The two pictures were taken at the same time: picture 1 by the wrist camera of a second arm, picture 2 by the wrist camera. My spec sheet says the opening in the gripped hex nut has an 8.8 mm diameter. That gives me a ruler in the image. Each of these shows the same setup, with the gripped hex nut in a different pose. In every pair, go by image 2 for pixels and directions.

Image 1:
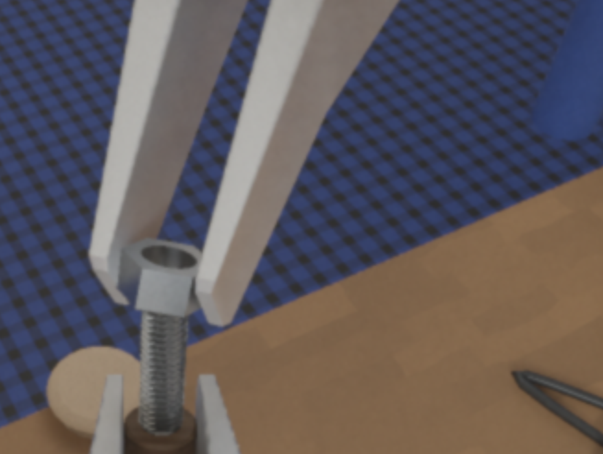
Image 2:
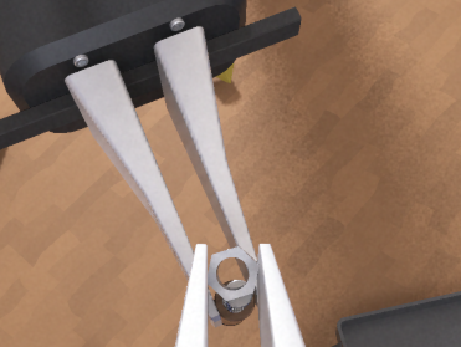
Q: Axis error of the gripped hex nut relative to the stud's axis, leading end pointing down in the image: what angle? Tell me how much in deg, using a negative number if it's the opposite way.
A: -10
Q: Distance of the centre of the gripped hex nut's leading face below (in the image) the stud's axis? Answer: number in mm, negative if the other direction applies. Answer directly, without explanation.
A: -5.8
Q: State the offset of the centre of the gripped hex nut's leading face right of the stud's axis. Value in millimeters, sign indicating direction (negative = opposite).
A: -1.3
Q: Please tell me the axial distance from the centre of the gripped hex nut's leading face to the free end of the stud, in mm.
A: 1.5

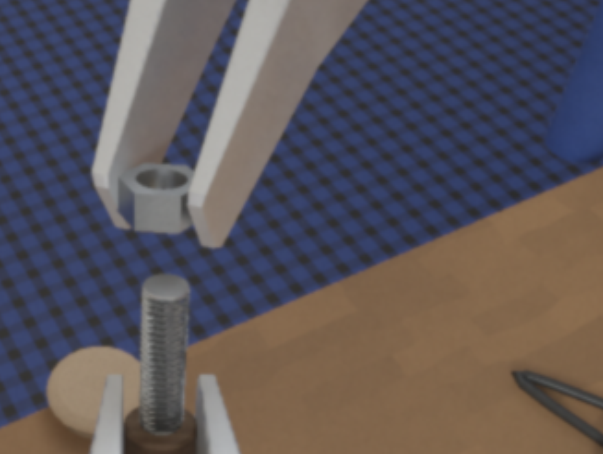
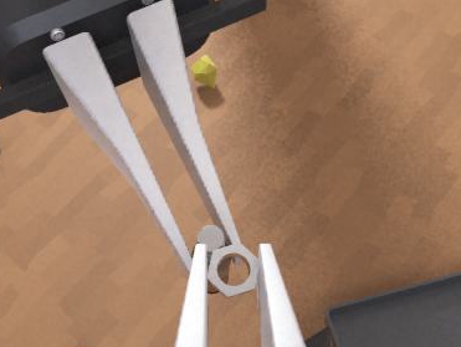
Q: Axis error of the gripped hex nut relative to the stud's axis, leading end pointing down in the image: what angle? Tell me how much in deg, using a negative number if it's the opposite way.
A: -2
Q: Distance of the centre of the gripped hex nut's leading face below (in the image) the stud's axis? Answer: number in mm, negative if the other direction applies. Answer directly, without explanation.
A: +11.0
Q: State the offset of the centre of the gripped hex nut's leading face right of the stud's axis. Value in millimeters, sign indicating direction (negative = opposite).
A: +5.8
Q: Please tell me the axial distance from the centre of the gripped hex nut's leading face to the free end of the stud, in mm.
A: 6.1

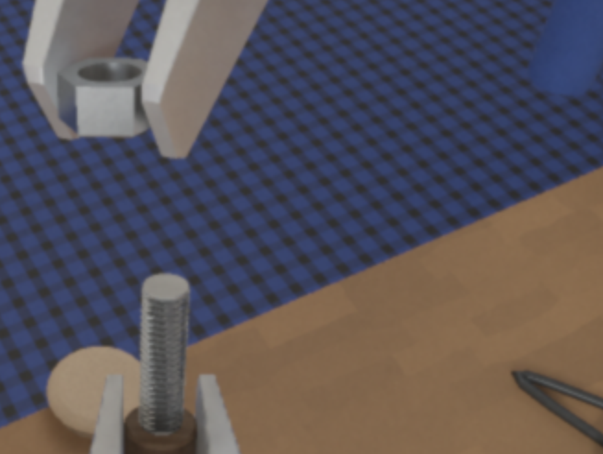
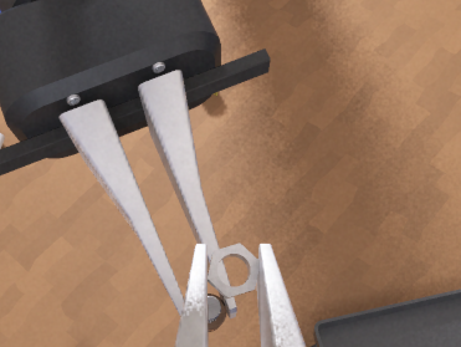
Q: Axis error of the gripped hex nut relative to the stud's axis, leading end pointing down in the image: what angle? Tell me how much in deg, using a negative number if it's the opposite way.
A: -1
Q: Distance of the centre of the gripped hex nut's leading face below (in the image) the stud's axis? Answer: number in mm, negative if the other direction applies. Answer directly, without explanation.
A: -8.1
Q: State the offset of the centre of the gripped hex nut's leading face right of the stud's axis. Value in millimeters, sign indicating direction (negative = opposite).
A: +6.1
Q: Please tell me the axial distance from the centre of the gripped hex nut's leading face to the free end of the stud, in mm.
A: 29.8

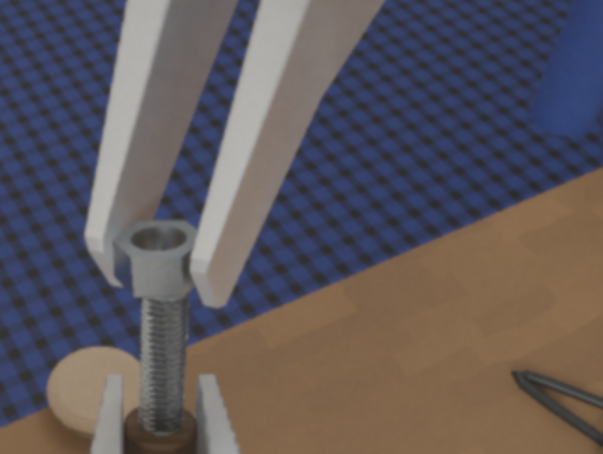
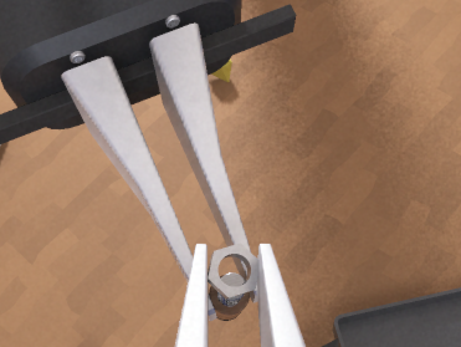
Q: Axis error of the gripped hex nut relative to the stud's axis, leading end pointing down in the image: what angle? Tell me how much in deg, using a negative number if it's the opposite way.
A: -1
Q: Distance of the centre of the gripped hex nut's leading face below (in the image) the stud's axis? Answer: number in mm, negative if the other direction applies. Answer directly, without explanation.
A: -3.5
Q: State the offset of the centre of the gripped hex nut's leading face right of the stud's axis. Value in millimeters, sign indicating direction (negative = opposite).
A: -0.3
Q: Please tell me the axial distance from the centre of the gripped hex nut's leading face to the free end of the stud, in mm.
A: 3.5

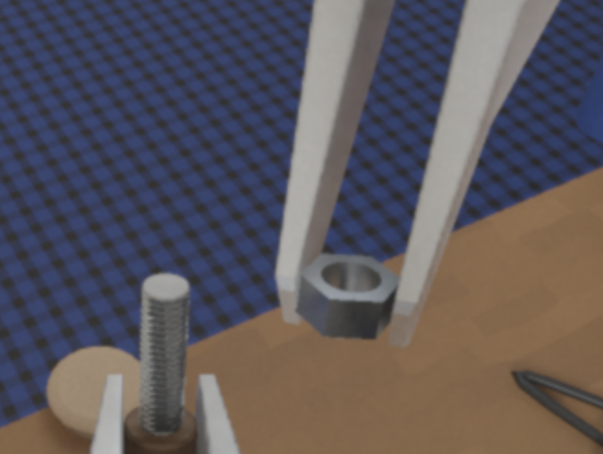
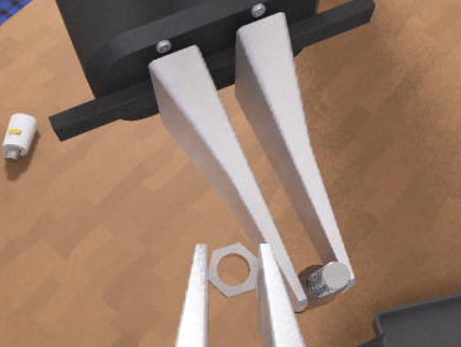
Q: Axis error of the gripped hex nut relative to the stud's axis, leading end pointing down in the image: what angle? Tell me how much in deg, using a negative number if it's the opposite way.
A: 0
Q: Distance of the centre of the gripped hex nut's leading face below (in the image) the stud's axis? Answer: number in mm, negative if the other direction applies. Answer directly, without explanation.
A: -0.6
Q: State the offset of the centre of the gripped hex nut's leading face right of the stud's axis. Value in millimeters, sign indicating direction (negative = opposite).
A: -28.7
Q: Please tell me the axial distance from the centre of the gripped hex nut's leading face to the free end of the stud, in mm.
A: 2.0
